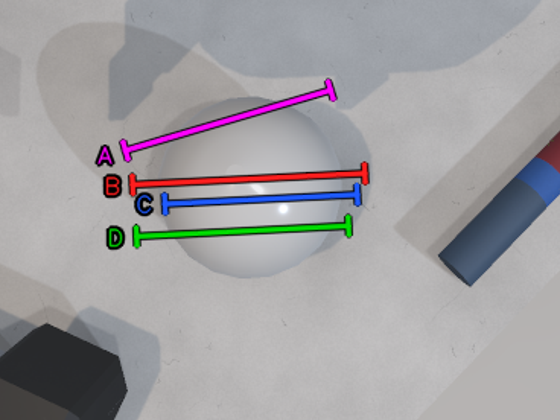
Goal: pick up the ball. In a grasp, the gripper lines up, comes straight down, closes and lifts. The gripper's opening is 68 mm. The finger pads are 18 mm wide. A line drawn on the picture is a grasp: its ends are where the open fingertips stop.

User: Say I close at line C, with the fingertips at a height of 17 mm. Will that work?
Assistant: Yes
